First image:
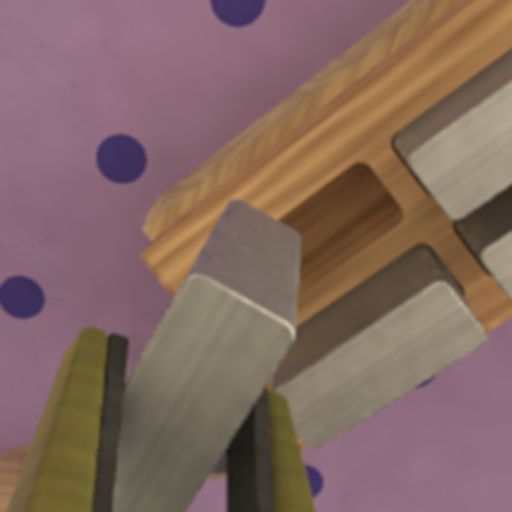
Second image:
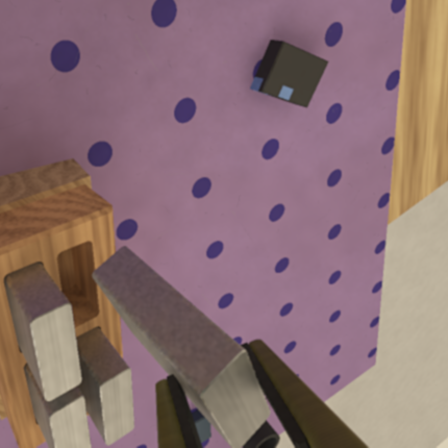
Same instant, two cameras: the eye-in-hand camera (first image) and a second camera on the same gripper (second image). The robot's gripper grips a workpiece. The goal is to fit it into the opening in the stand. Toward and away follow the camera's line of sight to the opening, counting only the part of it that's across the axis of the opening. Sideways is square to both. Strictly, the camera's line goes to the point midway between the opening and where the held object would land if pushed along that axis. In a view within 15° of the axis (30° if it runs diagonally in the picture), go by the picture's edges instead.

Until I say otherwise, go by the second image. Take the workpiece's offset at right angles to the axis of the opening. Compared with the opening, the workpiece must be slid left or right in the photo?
Left
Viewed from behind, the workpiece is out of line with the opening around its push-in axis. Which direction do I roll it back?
Clockwise
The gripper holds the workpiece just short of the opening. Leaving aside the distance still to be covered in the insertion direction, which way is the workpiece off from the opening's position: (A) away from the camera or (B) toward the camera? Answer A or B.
B
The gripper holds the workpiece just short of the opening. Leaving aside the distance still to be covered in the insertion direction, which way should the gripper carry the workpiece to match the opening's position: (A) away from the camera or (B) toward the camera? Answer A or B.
A
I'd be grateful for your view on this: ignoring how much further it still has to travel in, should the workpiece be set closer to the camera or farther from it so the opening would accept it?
farther
